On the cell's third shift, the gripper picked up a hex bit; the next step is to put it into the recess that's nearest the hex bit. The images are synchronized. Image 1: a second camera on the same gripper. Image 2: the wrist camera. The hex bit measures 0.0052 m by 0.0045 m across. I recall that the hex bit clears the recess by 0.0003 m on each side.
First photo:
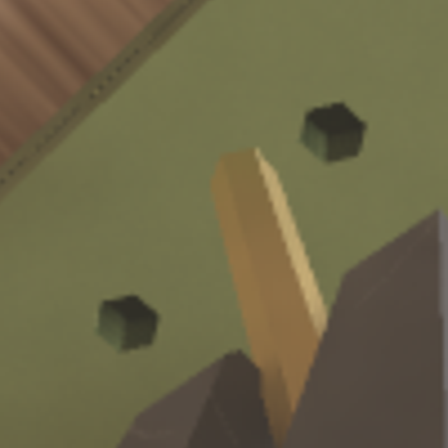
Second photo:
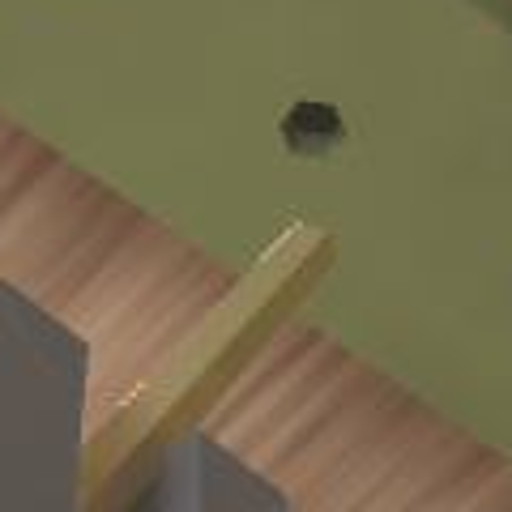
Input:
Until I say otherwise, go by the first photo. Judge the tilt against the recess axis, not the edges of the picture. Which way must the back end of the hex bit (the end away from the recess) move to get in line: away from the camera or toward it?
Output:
Away from the camera

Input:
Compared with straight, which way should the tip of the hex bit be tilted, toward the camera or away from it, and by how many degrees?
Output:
Toward the camera, 11°

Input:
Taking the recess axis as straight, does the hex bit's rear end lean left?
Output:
no

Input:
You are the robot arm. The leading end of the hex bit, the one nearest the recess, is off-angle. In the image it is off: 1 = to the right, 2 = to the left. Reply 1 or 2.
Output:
2

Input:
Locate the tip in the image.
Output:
(242, 177)

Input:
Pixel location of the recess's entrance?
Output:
(332, 133)

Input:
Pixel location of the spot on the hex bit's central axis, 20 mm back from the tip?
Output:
(265, 254)

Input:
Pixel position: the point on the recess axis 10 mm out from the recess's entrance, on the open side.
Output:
(326, 185)

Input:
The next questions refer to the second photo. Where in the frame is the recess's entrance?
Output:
(313, 130)

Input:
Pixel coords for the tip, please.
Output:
(308, 250)

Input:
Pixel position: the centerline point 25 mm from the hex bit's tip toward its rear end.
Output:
(219, 349)

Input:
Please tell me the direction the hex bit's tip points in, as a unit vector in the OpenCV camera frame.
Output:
[0.24, -0.22, 0.95]

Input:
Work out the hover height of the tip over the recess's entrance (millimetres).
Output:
10.1

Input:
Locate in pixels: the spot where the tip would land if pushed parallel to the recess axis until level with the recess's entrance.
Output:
(316, 200)

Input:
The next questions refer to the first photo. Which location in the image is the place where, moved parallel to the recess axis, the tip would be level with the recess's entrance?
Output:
(253, 124)
